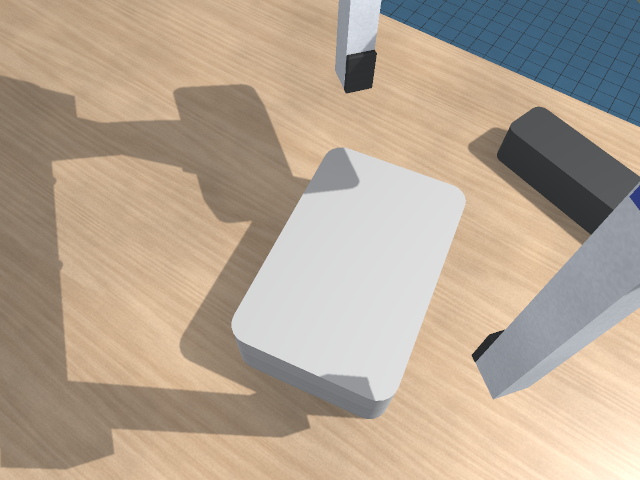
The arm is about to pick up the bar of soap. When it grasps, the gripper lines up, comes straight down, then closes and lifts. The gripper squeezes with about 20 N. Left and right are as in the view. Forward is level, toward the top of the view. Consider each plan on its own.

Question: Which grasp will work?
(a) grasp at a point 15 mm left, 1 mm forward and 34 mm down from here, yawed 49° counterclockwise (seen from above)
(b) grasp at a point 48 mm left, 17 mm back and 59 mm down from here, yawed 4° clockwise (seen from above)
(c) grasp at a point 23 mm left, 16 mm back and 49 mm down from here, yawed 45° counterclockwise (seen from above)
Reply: (c)
